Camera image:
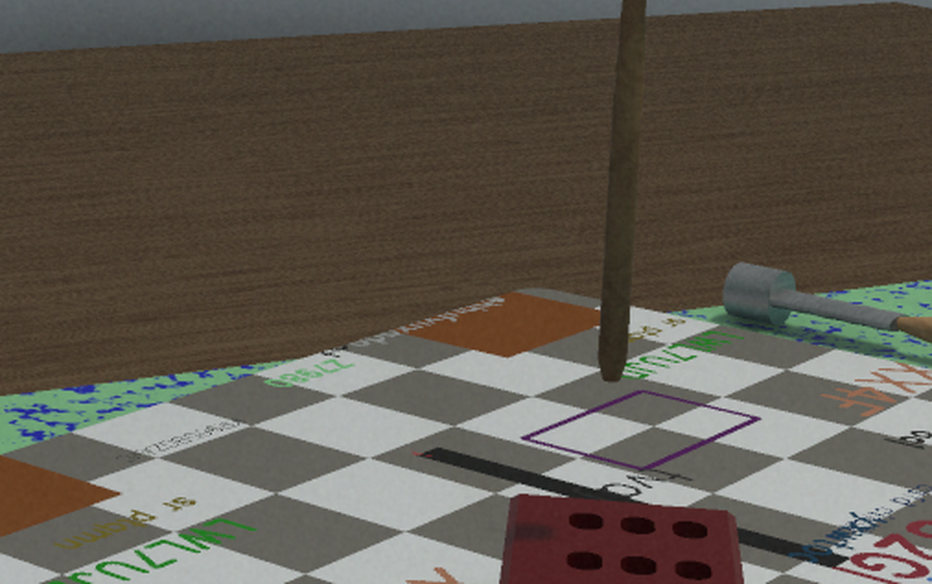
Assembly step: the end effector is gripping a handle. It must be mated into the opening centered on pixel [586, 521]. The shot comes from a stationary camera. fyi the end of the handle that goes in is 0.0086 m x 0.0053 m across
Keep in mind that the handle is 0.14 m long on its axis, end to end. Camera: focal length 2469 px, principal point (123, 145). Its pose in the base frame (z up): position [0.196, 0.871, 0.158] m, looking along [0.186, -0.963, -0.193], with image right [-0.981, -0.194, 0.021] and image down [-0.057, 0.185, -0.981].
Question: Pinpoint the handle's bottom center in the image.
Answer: (611, 378)
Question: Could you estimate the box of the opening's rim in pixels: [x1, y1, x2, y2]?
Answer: [568, 512, 603, 529]
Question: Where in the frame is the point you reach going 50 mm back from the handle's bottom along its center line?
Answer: (627, 113)
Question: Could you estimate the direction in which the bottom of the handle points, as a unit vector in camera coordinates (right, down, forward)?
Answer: [-0.02, 0.98, 0.19]
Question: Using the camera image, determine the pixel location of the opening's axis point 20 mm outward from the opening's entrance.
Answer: (592, 420)
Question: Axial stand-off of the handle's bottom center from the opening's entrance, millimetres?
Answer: 29.9 mm
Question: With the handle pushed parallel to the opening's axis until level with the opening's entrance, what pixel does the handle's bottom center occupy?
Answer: (601, 531)
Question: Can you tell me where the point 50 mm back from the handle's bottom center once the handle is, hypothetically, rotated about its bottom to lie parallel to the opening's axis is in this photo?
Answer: (627, 113)
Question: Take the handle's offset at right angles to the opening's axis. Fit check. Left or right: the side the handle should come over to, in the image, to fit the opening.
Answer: Left
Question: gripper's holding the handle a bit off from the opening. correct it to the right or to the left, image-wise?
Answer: to the left
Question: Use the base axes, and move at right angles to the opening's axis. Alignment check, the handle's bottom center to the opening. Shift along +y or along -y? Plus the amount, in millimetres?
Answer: -y, 5.1 mm
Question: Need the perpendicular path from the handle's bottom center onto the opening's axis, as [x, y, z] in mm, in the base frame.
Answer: [3.0, -5.1, 0.0]
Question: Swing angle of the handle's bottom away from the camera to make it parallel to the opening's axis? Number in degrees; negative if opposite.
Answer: 0
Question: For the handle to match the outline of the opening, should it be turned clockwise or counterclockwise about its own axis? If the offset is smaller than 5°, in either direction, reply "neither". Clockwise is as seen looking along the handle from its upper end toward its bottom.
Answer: neither
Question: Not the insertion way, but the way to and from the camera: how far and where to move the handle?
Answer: 5.0 mm farther from the camera
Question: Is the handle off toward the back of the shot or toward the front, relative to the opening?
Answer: Toward the front
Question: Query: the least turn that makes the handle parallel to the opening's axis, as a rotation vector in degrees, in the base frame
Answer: [0, 0, 0]
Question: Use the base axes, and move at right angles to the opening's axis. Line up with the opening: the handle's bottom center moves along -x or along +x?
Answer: +x
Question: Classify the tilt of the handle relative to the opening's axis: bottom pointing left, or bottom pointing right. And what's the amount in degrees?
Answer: 0°
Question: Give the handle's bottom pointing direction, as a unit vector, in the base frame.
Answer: [0.00, 0.00, -1.00]
